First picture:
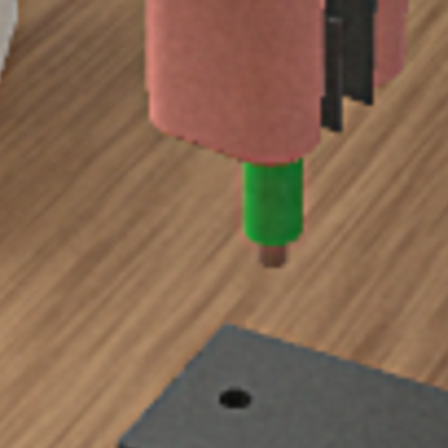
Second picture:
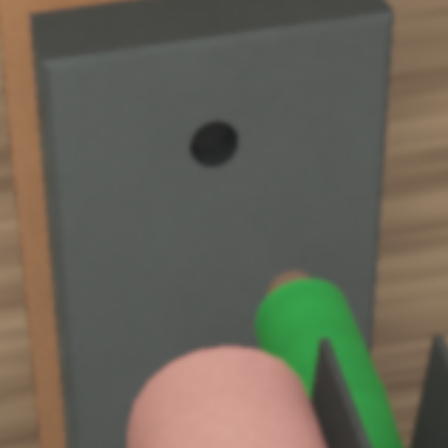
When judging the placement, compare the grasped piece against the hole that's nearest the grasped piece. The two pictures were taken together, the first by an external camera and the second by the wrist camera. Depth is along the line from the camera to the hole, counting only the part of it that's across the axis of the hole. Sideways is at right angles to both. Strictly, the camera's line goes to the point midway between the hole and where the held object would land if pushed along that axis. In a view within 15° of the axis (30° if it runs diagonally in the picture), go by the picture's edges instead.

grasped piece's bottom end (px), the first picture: [272, 260]
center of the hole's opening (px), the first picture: [235, 399]
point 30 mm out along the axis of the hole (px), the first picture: [240, 212]
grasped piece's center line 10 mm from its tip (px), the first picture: [273, 196]
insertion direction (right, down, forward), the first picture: [-0.01, 0.83, 0.56]
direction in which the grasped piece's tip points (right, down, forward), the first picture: [0.01, 0.81, 0.59]
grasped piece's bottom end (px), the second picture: [290, 291]
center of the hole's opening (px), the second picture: [214, 144]
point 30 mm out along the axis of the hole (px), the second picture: [283, 300]
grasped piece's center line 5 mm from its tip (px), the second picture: [302, 321]
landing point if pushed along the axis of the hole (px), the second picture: [239, 178]
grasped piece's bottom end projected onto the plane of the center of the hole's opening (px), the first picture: [267, 397]

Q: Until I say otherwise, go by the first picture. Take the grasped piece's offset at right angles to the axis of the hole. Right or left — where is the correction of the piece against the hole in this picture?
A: Left

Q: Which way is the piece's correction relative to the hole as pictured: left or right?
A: Left

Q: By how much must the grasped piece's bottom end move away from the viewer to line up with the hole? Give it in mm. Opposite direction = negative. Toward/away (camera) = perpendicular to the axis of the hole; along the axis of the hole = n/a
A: -1

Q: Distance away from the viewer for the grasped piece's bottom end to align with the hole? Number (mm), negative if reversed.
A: -1

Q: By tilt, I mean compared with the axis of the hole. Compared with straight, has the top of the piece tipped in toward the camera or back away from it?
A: It has tipped 2 degrees in toward the camera.

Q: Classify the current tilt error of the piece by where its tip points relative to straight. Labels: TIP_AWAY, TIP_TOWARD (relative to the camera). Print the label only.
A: TIP_AWAY

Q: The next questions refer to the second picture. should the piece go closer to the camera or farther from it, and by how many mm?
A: closer to the camera, 4 mm

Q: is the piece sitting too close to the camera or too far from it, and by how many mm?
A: too far from the camera, 4 mm

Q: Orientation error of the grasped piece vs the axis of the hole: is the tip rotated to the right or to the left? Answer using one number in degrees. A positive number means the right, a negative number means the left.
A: 2

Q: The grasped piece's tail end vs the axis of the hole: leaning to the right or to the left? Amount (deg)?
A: 2° left

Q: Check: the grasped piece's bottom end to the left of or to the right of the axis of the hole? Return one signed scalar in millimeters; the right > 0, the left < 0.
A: 1

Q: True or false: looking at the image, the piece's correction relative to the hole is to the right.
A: False
